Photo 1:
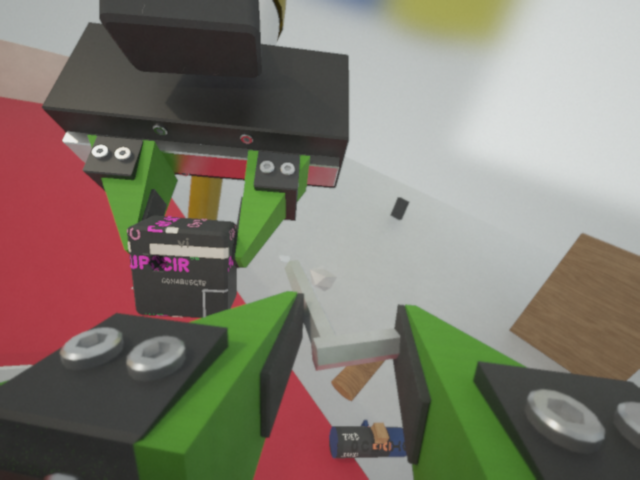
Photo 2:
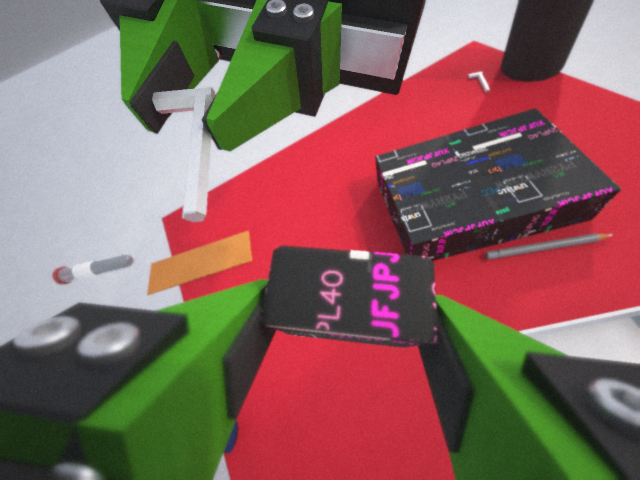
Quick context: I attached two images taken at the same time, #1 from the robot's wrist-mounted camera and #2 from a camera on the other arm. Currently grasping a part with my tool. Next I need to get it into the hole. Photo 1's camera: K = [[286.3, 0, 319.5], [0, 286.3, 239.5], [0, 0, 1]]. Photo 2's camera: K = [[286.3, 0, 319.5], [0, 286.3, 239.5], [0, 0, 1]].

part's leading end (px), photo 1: [293, 267]
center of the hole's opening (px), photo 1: [157, 263]
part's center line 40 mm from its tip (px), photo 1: [327, 348]
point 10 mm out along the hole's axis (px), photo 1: [141, 275]
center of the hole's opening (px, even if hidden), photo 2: [379, 269]
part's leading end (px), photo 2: [194, 217]
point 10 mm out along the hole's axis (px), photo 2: [380, 231]
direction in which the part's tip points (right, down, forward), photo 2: [0.09, 0.92, -0.39]
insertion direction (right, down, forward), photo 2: [-0.11, 0.92, -0.37]
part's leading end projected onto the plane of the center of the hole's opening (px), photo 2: [185, 246]
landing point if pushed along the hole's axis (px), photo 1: [294, 258]

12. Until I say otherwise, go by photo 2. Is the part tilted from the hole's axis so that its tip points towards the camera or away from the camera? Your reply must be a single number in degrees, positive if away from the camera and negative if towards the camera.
-3.2

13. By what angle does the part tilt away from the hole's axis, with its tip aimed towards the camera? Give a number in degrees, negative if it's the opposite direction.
3.2

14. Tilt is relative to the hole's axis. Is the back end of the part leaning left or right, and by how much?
Left, 11.3°
